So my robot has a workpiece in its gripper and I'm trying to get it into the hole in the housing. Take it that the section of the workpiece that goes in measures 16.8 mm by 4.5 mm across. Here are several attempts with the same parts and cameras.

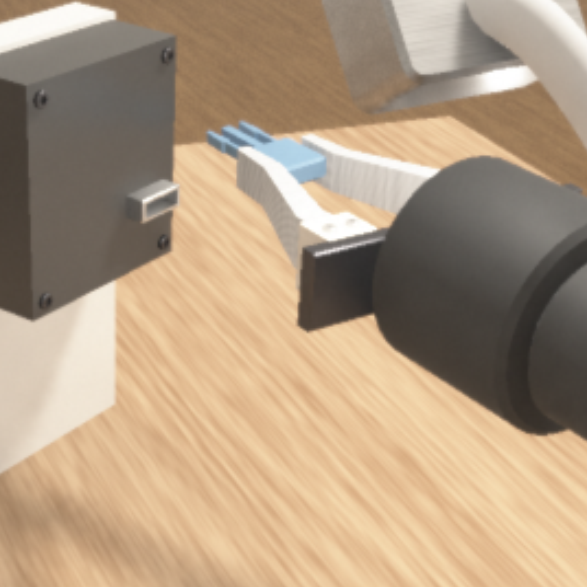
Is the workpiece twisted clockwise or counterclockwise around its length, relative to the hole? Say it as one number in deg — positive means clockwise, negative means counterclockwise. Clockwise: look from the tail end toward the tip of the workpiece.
-5

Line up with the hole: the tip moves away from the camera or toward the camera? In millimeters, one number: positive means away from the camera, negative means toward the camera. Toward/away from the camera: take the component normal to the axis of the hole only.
-18.2

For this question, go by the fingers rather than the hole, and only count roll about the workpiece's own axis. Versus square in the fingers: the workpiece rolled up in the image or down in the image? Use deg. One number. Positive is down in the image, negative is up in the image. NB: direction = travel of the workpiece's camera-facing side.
5

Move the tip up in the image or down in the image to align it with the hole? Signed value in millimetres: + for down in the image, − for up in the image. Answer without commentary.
29.4

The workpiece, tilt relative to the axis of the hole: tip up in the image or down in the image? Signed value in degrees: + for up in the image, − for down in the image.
9
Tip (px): (225, 132)

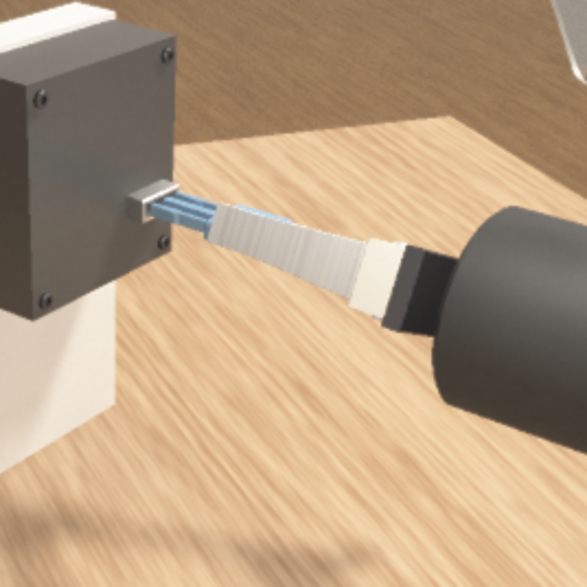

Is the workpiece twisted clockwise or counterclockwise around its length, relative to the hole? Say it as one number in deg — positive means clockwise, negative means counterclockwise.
0

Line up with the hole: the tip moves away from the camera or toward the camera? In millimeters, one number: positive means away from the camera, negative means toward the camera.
0.3

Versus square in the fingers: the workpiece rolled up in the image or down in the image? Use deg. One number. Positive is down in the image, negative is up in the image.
25

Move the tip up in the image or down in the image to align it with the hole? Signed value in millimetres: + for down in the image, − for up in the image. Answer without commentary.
0.3

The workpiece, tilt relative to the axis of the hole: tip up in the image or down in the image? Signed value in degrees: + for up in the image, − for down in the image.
0
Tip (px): (164, 203)
